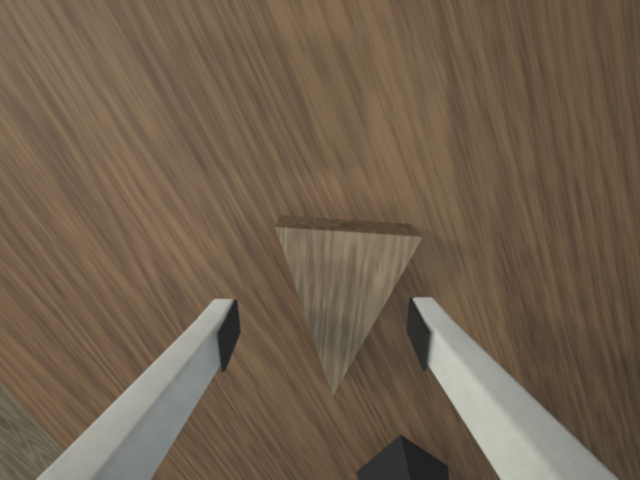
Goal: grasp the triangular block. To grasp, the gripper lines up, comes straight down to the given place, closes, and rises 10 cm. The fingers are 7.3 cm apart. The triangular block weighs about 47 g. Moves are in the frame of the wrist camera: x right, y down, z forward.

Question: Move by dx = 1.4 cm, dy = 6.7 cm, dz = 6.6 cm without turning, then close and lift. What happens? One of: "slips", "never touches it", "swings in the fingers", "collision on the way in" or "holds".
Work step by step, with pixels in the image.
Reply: Open fingertips: (286, 397) and (401, 396)
Their height above the table: 0.6 cm
Way in: clear.
Between the pads: nothing. They close 0.8 cm to the side of it.
Answer: never touches it

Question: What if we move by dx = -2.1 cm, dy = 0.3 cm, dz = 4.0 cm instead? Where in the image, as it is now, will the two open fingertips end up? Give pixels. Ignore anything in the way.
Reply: (218, 304) and (350, 303)

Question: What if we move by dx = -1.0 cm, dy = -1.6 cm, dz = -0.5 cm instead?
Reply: (213, 279) and (387, 278)
